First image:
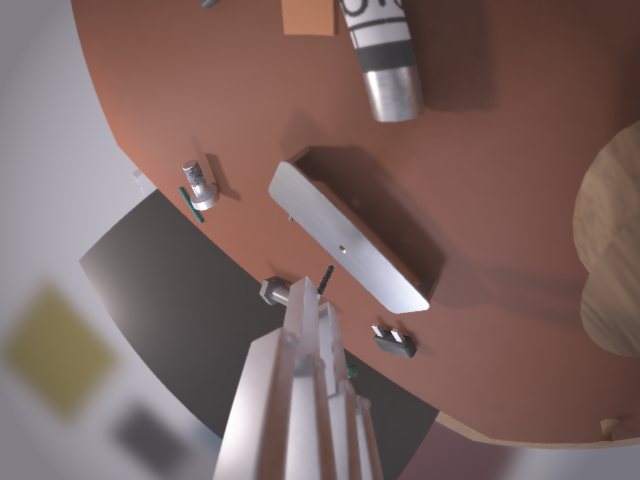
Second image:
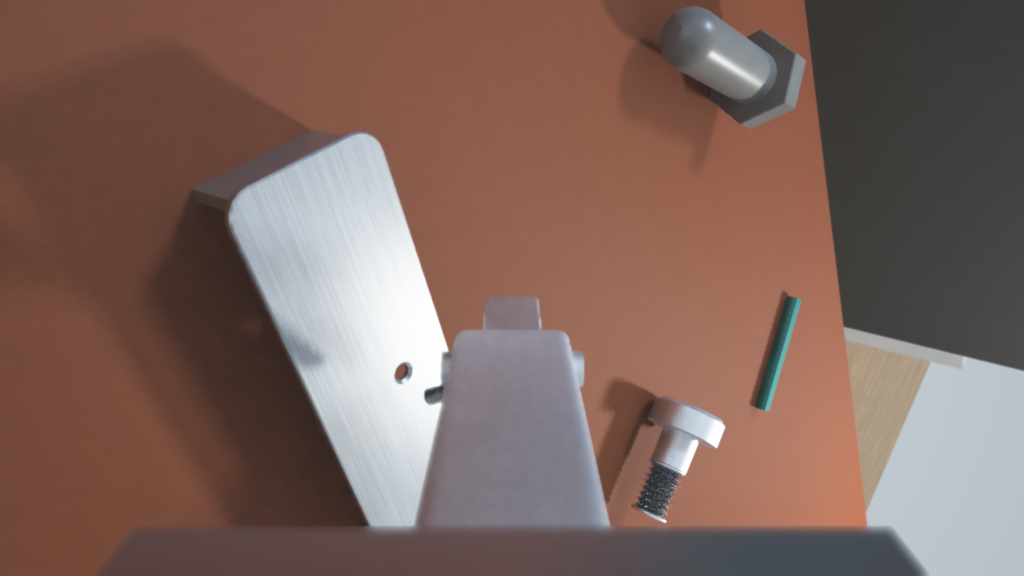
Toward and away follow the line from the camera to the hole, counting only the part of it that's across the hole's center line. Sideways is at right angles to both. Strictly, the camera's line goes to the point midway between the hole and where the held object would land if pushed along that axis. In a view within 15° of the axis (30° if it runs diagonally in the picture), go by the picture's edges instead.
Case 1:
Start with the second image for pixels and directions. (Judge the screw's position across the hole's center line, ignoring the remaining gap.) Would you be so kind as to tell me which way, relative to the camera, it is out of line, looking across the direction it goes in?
Toward the camera
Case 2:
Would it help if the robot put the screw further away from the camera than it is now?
Yes
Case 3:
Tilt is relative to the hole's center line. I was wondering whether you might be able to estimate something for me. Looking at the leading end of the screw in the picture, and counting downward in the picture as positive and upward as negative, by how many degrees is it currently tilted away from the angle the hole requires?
+31°
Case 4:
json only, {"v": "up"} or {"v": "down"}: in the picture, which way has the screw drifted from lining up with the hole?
{"v": "down"}
